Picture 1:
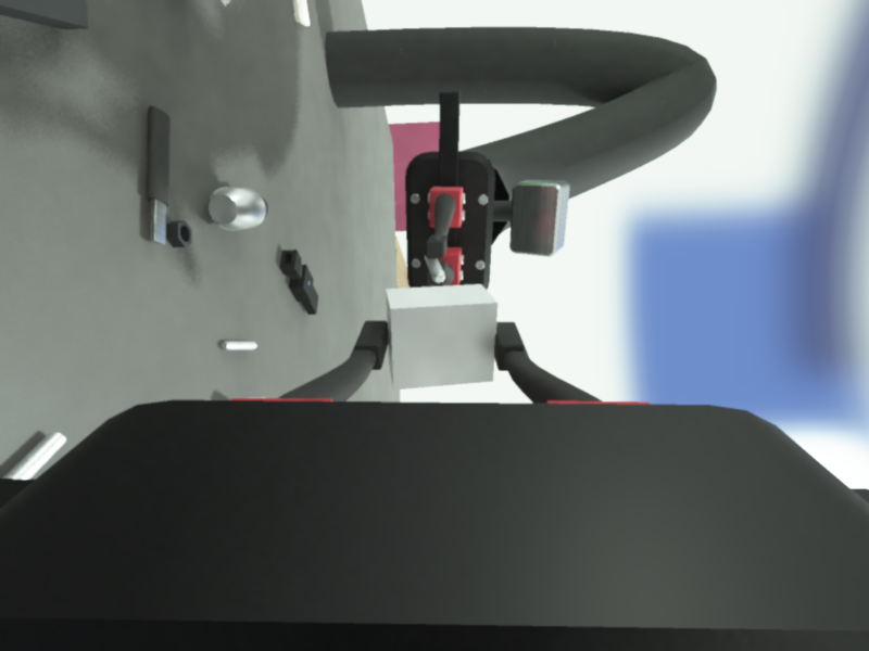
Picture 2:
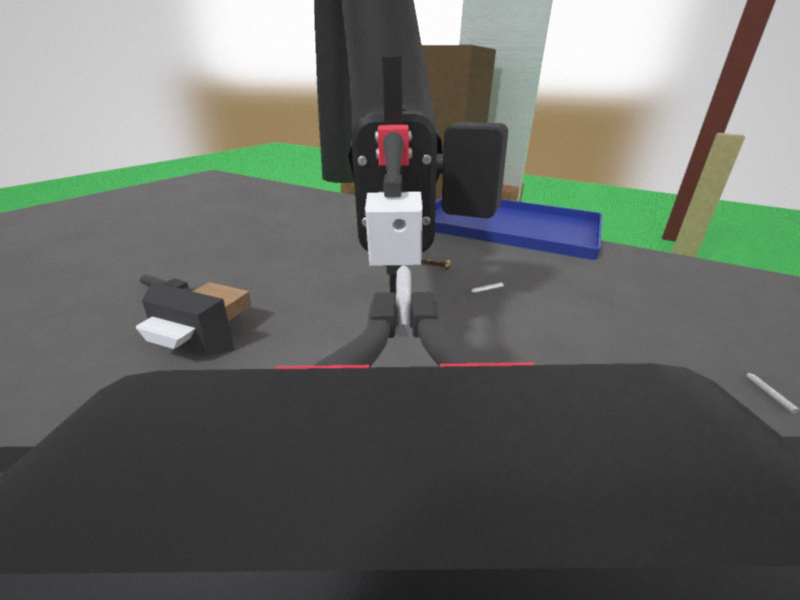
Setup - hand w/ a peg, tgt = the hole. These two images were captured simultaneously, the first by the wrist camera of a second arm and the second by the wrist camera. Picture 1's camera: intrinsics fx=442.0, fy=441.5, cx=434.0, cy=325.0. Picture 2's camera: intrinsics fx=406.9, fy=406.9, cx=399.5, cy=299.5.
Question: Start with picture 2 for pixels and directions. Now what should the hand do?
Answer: Swing the peg's back end 4° farther from the camera, pivoting on its tip. Shift the peg 1.4 mm left and 1.1 mm farther from the camera. Then slide it straight in.
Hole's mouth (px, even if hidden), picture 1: (456, 314)
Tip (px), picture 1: (439, 278)
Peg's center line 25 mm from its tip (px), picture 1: (432, 261)
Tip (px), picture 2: (403, 269)
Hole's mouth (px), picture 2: (399, 225)
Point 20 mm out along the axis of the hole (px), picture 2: (399, 252)
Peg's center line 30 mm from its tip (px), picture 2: (403, 325)
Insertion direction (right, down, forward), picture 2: [0.00, -0.63, 0.78]
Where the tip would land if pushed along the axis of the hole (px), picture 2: (402, 222)
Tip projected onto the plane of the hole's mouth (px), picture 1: (460, 310)
